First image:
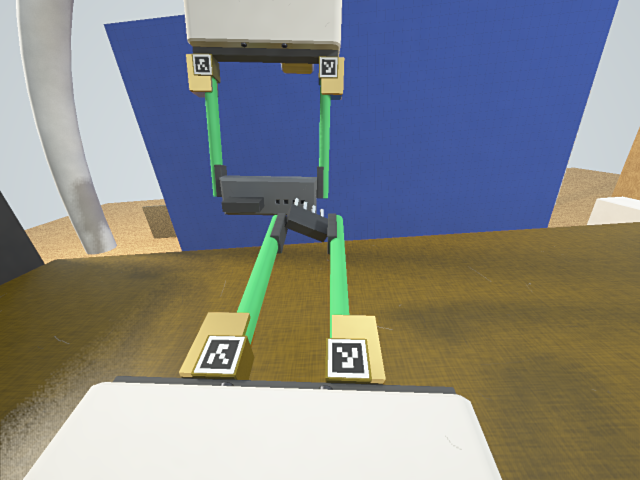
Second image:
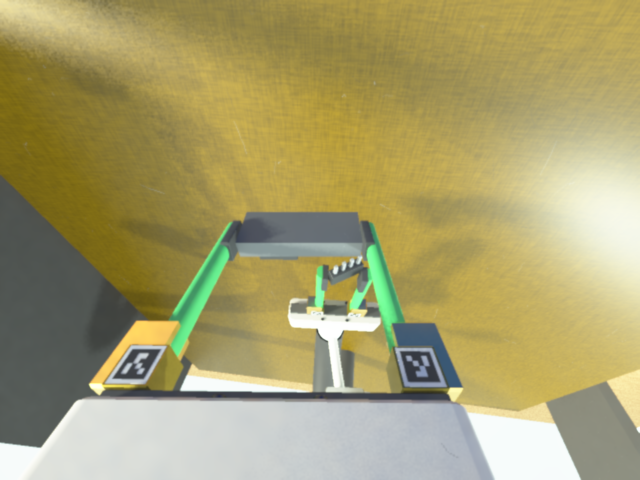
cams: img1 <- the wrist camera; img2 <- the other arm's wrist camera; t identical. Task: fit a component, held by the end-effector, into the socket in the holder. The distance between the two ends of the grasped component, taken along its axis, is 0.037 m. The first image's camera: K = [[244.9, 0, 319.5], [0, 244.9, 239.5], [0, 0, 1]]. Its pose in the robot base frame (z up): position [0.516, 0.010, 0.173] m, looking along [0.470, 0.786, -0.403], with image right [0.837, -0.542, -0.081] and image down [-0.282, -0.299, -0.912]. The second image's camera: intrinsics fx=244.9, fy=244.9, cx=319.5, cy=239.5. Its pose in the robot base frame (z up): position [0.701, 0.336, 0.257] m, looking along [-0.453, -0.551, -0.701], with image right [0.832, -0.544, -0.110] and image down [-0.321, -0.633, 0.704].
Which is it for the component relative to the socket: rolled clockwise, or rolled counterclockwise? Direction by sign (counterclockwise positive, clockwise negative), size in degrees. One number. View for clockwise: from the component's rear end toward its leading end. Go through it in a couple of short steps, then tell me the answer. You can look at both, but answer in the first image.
Across its leading end, its midline runs from (295, 198) to (323, 210)
Matched to the socket, that would run from (294, 204) to (324, 205)
So it's rolled about 26° clockwise
=> -26
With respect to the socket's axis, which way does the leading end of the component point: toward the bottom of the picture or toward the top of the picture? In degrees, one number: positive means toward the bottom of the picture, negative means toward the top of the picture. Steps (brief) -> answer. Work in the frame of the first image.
Leading end at (309, 204)
30 mm back along its center line: (307, 225)
If it were straight, that would be at (308, 215)
The difference has a component of 11.4 px toward the bottom of the picture
At about 1.23 px/mm, that's 11.4 / 1.23 = 9.3 mm
Its rear end leans asin(9.3 / 30) = 18° that way, so its leading end points toward the top of the picture
=> -18
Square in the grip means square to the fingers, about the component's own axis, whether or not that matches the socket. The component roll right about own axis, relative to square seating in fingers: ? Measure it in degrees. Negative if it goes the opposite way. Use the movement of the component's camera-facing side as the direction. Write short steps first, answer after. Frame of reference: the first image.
Across its leading end, its midline runs from (295, 198) to (323, 210)
Square in the fingers, that would run from (294, 204) to (324, 204)
So it's rolled about 27° right
=> 27
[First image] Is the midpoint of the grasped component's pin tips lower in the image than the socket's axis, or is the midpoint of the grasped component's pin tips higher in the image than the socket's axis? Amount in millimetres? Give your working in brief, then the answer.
Leading end at (309, 204), socket at (290, 202)
Gap along the axis ≈ 23.7 mm
Pushed straight in, it lands at (310, 198)
Its miss has a component of 3.6 px toward the top of the picture
Scale that way ≈ 1.02 px/mm
Offset = 3.6 / 1.02 = 3.5 mm
=> higher, 3.5 mm
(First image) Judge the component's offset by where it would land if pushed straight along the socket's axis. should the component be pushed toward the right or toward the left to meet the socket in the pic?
toward the left
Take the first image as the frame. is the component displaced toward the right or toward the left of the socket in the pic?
toward the right
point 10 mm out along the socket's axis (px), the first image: (288, 204)
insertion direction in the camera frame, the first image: [-0.01, -0.39, 0.92]
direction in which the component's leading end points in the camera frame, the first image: [0.03, -0.65, 0.76]
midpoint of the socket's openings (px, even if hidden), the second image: (326, 239)
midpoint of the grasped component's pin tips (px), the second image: (348, 261)
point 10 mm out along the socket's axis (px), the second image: (326, 247)
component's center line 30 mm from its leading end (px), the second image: (344, 273)
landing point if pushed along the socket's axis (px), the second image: (350, 242)
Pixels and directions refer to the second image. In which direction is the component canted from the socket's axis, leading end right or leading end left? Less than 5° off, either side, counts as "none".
none
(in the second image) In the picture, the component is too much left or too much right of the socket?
Too much right
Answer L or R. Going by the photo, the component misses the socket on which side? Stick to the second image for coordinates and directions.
R
